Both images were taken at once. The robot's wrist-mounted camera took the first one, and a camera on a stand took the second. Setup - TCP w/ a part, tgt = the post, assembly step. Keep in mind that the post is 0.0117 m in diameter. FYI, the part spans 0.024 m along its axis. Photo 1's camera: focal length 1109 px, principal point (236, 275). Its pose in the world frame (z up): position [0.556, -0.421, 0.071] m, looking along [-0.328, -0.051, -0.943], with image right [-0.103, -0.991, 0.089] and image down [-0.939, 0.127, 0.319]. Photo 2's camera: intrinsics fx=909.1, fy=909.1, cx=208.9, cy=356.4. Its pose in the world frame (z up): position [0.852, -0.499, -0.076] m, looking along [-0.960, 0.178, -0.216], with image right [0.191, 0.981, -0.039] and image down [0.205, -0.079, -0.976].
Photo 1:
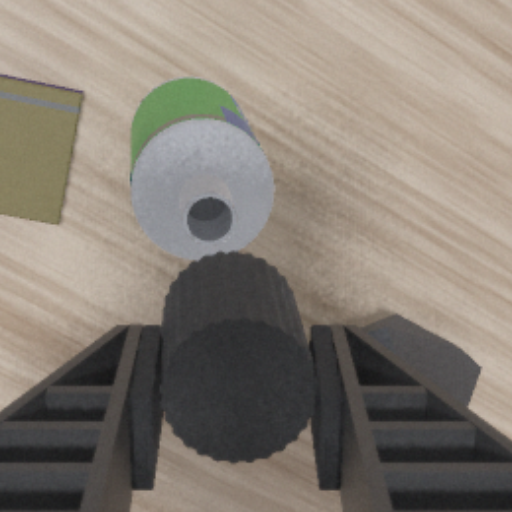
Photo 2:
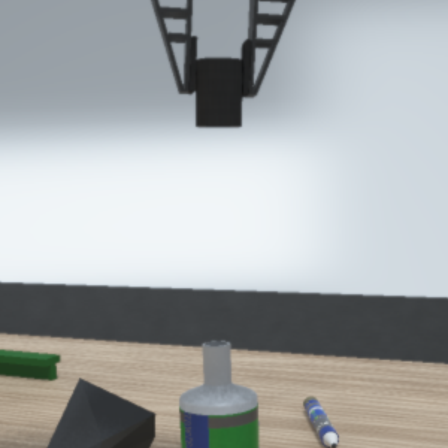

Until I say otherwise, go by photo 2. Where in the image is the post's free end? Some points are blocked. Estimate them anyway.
(216, 343)

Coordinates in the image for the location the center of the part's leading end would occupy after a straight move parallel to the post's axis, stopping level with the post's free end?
(226, 349)

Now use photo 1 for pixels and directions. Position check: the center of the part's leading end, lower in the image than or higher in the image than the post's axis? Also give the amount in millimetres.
11.3 mm higher

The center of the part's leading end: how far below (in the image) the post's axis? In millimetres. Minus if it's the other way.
-11.3

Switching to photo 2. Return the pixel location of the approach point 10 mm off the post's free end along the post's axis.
(215, 320)

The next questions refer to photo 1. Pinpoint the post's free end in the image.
(209, 219)

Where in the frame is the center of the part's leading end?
(229, 314)

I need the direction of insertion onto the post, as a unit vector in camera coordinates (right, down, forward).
[-0.09, -0.32, 0.94]

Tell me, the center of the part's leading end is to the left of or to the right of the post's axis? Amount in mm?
3.0 mm left

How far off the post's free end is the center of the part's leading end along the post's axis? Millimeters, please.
86.4 mm

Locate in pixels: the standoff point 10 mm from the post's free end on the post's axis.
(213, 232)

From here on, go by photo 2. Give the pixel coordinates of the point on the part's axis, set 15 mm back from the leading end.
(218, 85)

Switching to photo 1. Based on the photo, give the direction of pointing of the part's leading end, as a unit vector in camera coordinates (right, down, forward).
[-0.05, -0.32, 0.95]

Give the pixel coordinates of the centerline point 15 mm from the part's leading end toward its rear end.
(235, 359)

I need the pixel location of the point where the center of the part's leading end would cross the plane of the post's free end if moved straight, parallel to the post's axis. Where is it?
(194, 166)

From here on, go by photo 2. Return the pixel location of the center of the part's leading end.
(218, 126)
